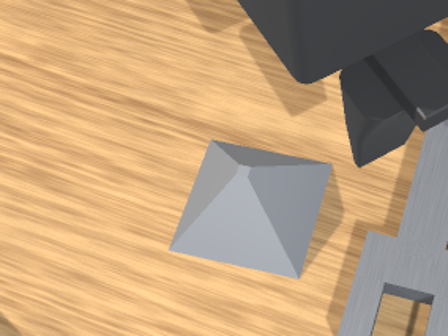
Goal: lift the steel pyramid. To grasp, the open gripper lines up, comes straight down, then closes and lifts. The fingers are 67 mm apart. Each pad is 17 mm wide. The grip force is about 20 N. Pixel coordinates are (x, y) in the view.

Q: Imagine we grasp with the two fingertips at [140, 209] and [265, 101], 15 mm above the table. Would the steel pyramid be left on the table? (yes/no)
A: yes
